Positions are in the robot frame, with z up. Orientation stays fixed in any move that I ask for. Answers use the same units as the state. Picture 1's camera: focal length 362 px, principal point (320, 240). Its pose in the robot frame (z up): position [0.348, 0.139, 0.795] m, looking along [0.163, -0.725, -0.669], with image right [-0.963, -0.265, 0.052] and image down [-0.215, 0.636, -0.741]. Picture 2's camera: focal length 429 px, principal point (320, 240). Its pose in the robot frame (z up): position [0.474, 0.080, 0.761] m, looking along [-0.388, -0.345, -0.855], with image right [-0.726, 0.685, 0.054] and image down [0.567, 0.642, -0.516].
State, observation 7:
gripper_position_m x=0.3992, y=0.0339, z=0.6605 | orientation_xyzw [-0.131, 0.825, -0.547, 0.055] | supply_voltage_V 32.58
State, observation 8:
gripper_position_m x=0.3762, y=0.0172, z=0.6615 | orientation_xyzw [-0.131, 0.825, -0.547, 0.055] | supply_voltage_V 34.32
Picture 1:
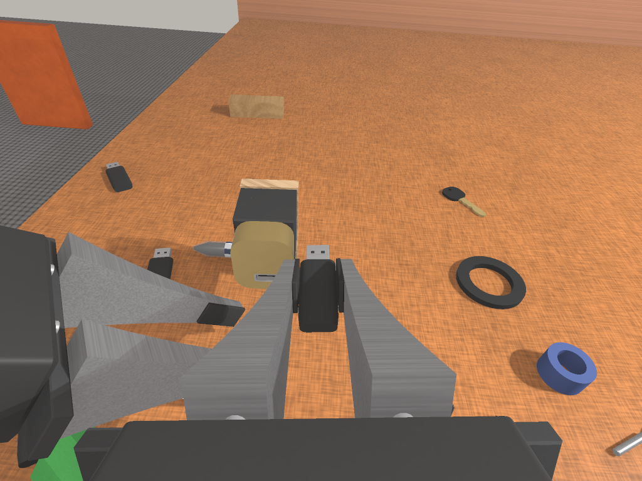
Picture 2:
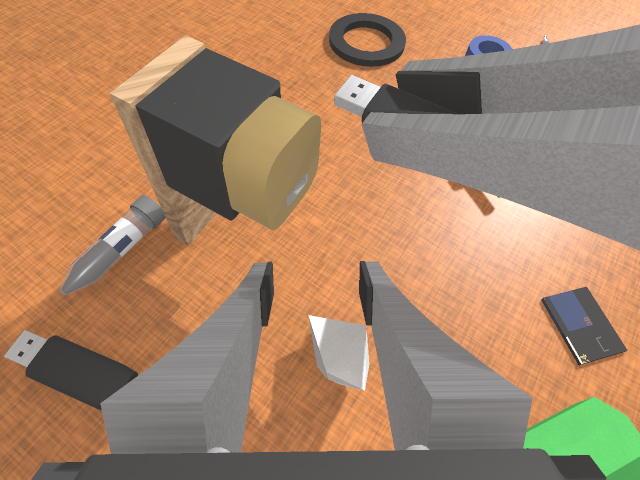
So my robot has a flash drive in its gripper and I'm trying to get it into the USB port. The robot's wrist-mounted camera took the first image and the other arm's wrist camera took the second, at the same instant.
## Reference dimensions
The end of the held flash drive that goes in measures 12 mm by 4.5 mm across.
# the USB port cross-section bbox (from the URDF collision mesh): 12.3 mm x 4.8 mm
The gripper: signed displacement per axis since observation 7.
x=-0.0230, y=-0.0167, z=0.0010

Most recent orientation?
[-0.131, 0.825, -0.547, 0.055]
